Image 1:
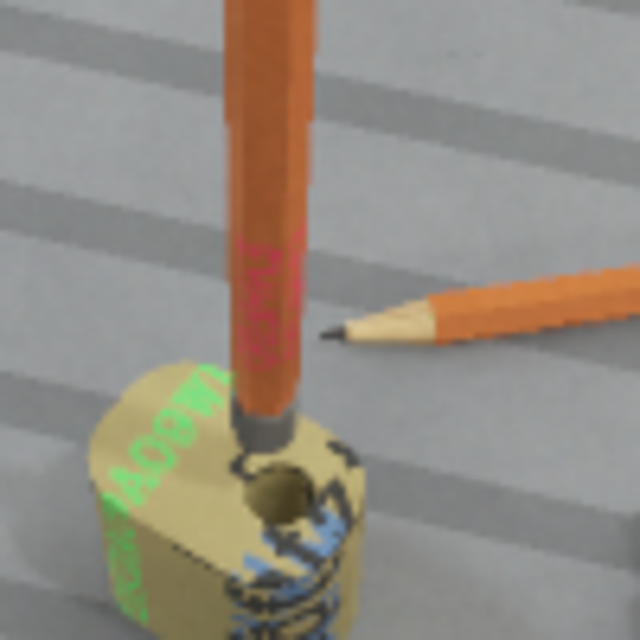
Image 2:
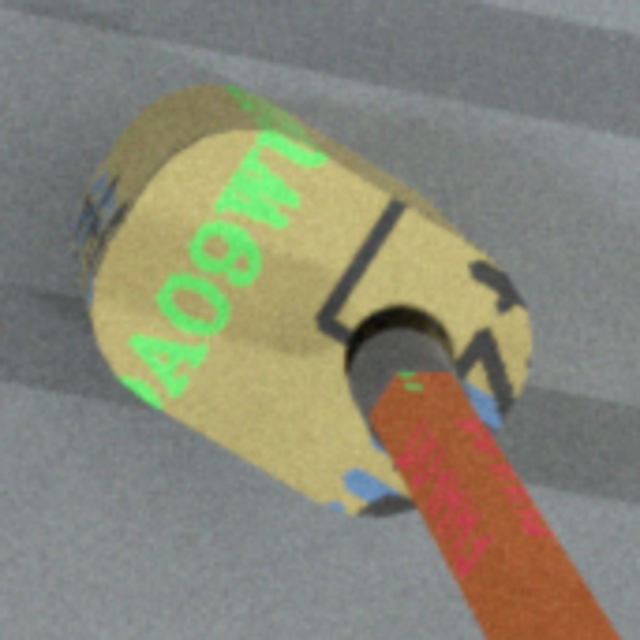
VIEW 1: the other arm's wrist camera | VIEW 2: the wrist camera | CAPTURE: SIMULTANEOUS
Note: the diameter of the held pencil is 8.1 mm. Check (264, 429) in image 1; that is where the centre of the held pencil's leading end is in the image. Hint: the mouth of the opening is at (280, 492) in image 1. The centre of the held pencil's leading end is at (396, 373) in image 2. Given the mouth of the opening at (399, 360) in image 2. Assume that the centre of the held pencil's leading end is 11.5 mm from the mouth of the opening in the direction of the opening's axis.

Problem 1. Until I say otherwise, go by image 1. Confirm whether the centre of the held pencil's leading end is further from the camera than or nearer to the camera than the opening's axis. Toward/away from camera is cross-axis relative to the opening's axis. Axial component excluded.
Further
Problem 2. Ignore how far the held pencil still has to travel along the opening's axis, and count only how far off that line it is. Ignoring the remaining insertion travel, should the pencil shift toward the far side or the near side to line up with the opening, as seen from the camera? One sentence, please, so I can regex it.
It should shift toward the near side.
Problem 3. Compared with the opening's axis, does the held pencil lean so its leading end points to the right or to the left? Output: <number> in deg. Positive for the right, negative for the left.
-1
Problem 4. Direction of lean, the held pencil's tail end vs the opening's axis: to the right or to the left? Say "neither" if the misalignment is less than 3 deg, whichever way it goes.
neither
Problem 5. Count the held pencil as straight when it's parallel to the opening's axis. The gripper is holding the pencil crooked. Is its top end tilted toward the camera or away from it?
toward
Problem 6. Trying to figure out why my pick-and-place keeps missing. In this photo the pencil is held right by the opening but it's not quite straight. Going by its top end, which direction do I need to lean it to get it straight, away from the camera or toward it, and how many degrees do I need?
Away from the camera, 6°
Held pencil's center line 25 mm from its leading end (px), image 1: (265, 316)
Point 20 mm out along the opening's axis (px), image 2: (441, 417)
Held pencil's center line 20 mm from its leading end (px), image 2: (448, 462)
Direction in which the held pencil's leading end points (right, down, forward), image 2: [-0.08, -0.29, 0.95]
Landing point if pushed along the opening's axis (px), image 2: (374, 342)
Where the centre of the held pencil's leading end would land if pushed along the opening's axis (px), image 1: (265, 482)
